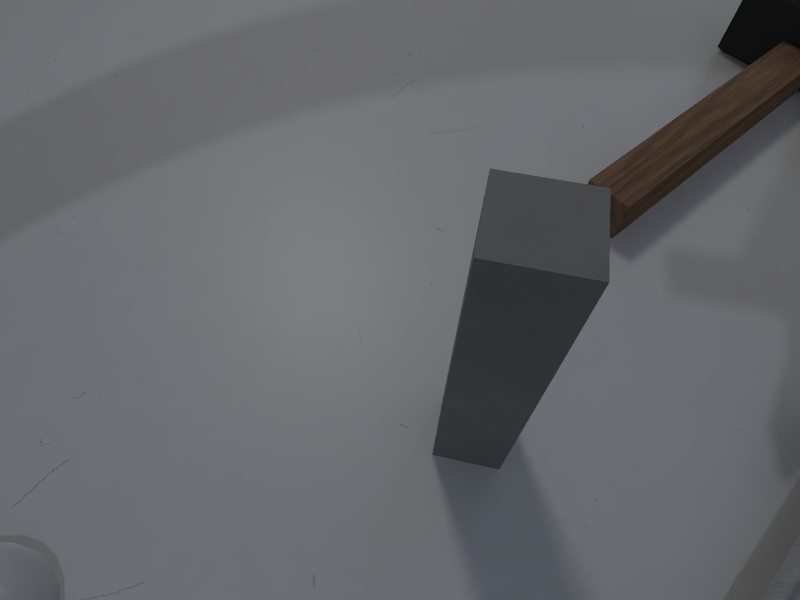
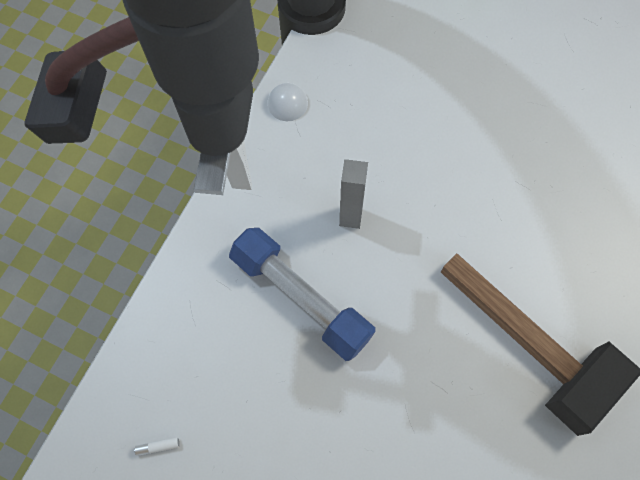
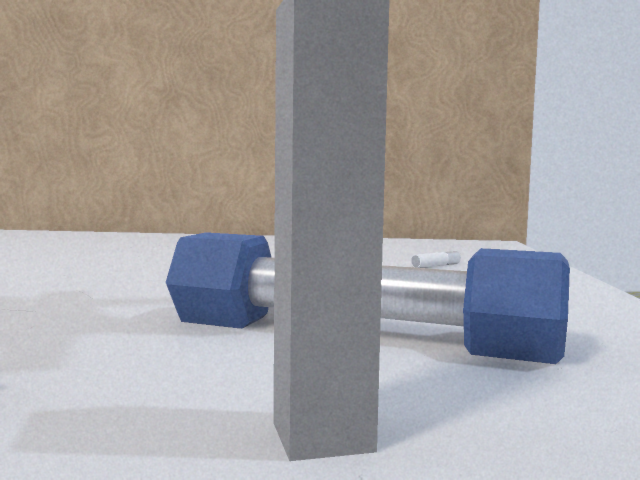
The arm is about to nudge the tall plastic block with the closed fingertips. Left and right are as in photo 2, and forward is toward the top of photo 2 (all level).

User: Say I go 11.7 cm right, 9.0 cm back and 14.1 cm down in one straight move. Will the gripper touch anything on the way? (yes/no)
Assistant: no
